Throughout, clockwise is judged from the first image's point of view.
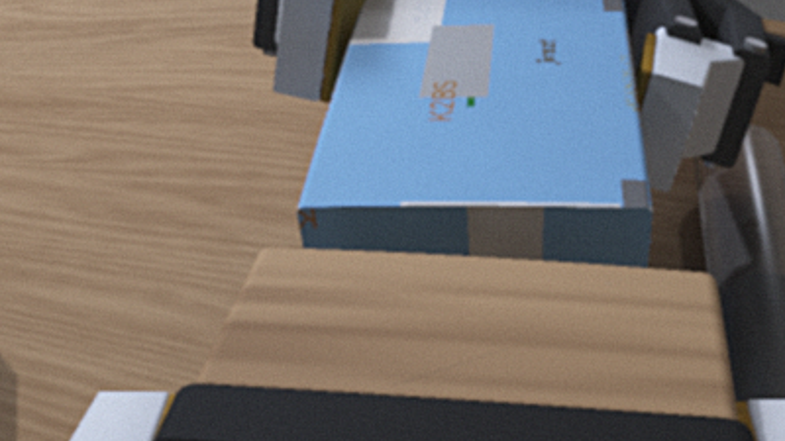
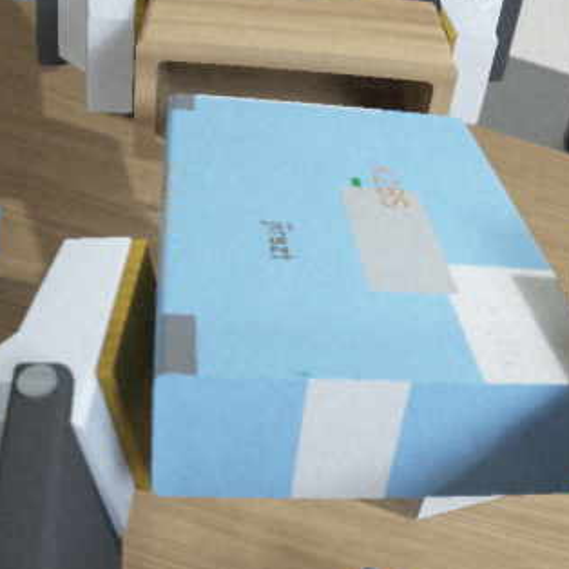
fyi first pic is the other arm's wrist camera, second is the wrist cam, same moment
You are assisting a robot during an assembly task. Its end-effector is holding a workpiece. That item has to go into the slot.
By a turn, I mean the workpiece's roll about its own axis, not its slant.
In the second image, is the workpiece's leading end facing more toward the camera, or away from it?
away
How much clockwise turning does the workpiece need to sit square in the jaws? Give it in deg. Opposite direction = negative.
+11
